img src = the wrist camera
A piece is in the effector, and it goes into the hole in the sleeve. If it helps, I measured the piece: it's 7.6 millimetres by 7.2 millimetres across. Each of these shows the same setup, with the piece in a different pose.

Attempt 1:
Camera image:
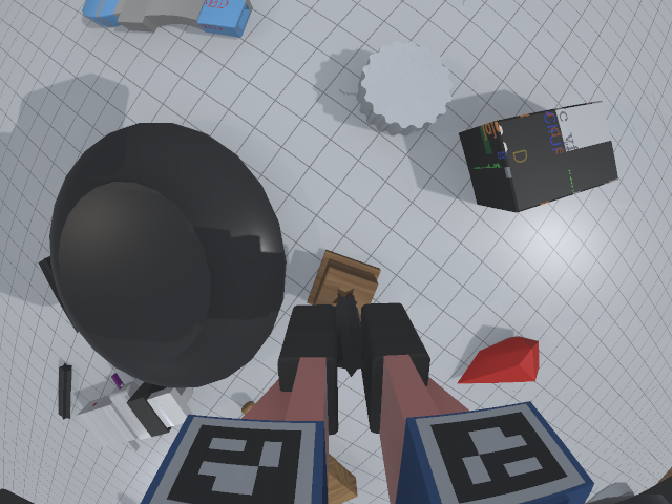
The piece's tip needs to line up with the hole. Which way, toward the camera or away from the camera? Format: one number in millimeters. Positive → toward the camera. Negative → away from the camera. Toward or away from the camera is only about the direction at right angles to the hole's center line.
-0.2
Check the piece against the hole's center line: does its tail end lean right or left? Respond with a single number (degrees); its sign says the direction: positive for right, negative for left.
0
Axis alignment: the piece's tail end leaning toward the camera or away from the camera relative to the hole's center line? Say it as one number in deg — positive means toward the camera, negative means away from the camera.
0
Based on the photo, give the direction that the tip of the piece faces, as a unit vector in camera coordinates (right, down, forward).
[-0.01, -0.20, 0.98]

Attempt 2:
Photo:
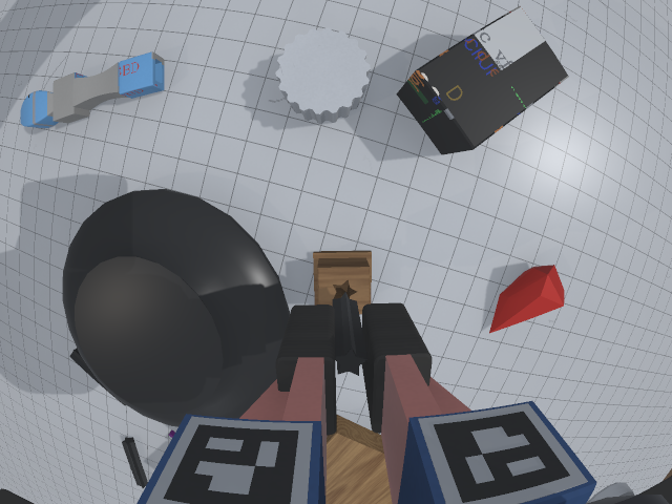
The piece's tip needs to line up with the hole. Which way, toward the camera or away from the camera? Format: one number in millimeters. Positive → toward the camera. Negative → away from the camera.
1.3
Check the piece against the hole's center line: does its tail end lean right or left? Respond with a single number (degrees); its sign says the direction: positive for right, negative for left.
0
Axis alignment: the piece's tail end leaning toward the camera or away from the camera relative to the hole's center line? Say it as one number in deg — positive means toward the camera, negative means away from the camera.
0
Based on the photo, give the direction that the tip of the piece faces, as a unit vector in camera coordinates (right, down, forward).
[-0.01, -0.21, 0.98]

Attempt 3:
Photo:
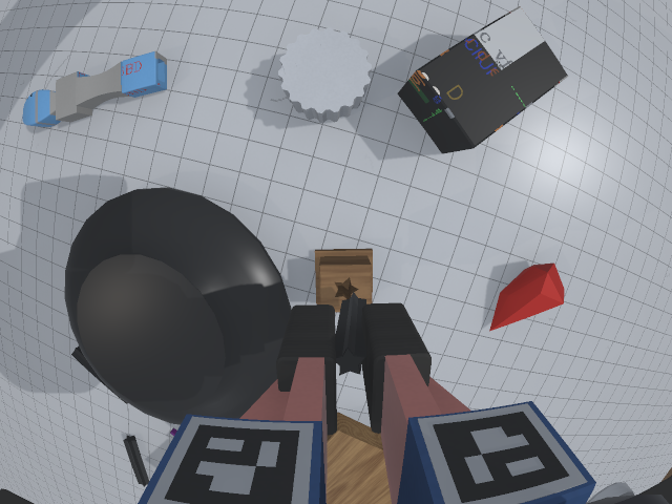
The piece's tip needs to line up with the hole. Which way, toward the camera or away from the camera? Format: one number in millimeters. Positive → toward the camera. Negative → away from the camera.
2.1
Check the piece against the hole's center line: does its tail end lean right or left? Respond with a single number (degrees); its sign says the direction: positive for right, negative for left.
-5
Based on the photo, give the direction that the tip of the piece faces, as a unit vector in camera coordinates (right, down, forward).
[0.08, -0.21, 0.97]

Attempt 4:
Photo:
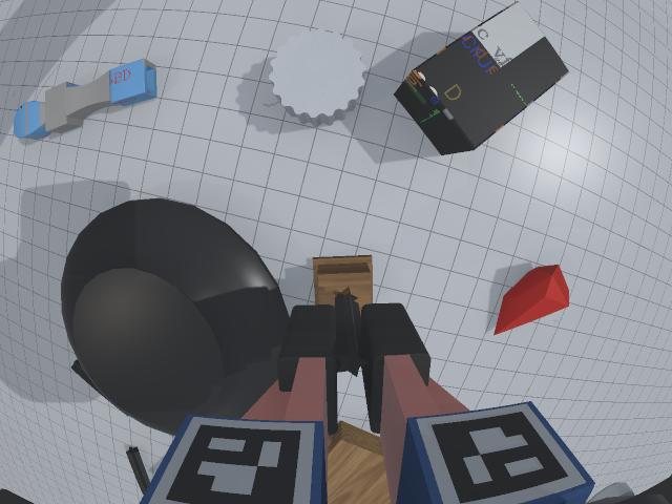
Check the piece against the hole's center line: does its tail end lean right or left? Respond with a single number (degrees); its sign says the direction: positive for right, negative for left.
0
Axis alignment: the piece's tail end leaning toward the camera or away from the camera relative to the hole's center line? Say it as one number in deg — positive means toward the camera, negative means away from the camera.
0
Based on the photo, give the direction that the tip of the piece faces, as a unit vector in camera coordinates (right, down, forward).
[-0.01, -0.21, 0.98]

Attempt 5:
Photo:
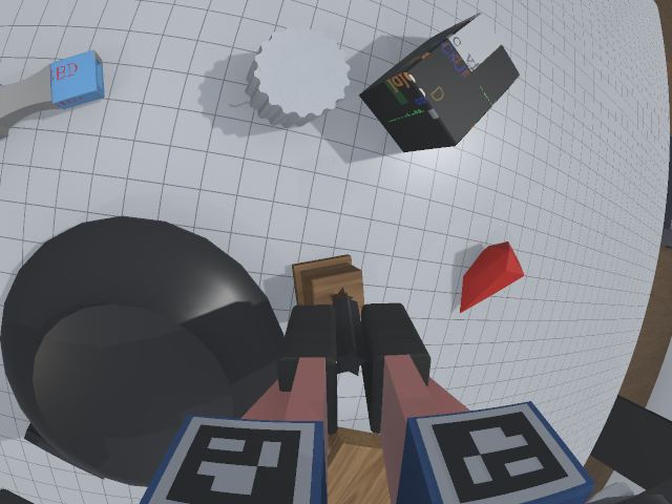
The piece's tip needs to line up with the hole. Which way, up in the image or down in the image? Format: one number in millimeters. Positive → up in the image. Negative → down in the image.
0.1
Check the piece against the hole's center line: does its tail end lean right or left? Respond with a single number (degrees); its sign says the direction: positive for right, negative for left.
-20
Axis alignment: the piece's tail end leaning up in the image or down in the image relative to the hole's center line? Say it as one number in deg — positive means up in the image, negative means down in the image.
-2
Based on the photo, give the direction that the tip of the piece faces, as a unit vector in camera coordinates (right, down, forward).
[-0.01, -0.21, 0.98]
